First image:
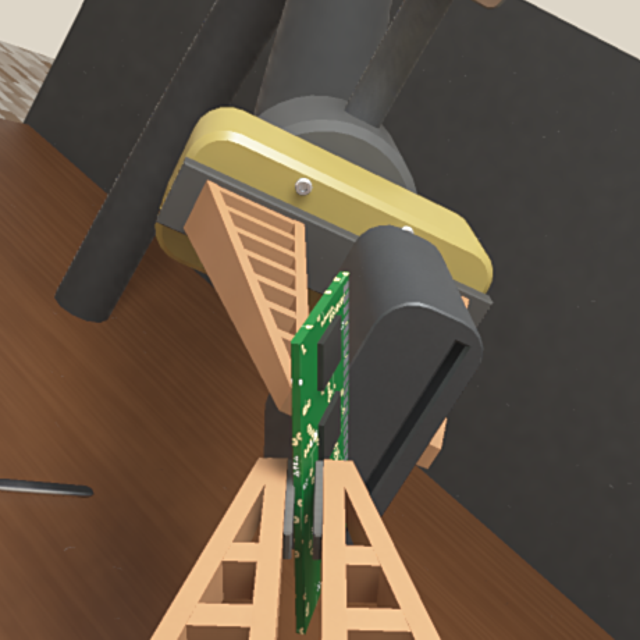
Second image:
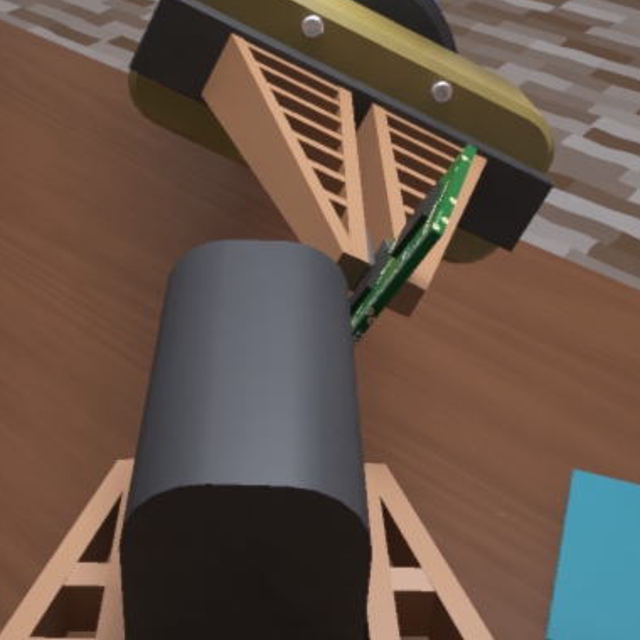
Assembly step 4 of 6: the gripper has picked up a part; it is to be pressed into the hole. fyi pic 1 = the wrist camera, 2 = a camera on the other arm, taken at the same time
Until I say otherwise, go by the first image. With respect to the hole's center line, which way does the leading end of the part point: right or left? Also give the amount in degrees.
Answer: 17° right
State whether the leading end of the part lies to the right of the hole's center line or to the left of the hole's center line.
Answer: Left
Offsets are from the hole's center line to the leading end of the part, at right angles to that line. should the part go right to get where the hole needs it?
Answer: yes
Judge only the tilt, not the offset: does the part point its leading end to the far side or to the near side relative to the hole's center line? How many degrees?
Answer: 7° to the far side
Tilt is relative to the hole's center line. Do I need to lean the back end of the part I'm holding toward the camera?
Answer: No.
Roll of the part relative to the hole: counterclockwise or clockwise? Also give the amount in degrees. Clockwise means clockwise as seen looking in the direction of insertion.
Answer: 28° counterclockwise
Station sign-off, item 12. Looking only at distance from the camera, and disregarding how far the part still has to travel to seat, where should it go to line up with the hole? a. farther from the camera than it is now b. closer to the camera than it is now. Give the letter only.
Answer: a
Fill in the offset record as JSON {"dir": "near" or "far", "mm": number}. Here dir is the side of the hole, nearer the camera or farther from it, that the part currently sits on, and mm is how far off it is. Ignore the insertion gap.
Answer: {"dir": "near", "mm": 15.9}
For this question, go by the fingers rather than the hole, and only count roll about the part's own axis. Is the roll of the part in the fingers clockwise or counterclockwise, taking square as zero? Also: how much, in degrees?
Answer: 3° counterclockwise
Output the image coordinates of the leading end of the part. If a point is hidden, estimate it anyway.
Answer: (344, 402)
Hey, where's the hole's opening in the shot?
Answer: (394, 450)
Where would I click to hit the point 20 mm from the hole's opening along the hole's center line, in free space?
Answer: (409, 519)
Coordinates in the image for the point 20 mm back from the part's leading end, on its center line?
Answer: (315, 460)
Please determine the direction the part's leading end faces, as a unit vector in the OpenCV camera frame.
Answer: [0.24, -0.29, 0.93]
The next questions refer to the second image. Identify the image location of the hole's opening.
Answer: (212, 430)
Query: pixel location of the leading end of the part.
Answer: (331, 365)
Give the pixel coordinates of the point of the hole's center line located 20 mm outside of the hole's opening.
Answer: (220, 339)
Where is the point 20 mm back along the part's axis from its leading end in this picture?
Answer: (366, 295)
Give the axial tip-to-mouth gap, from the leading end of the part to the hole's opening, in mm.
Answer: 4.4
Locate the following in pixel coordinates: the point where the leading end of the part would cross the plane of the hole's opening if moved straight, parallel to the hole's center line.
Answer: (333, 387)
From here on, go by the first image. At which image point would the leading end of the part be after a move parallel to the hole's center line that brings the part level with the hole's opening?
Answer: (342, 389)
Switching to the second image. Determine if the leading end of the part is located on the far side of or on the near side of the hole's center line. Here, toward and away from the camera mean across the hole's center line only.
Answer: Near side
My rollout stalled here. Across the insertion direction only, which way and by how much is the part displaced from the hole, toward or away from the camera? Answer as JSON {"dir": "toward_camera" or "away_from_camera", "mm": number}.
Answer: {"dir": "toward_camera", "mm": 7.8}
